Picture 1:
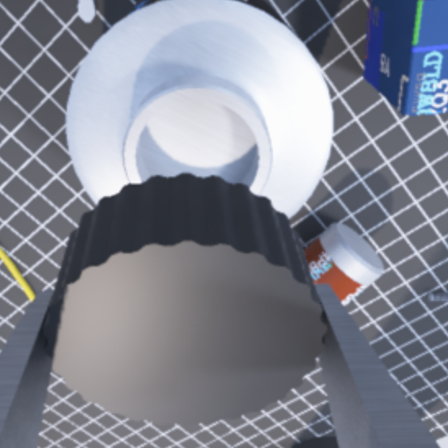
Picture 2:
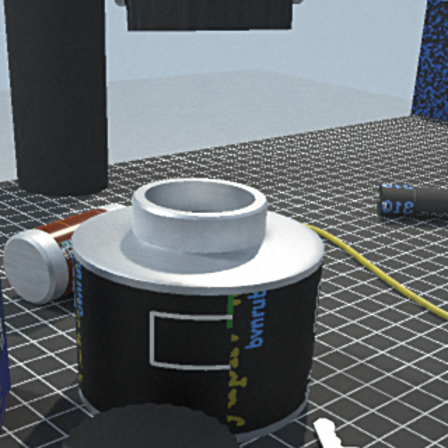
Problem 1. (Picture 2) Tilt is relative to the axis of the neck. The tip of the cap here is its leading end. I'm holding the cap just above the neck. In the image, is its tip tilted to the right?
Yes
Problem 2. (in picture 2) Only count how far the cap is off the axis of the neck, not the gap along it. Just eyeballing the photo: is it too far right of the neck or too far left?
It's too far right.
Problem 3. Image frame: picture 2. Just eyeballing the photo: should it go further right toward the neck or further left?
It should go further left.
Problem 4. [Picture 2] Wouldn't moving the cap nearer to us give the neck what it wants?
Yes
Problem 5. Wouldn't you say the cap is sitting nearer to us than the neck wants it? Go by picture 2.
No
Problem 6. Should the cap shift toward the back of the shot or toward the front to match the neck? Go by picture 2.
Toward the front
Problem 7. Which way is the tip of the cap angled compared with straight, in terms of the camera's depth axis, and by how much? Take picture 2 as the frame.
Toward the camera, 6°
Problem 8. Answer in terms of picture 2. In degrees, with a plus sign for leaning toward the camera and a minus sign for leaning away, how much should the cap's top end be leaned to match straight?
+6°
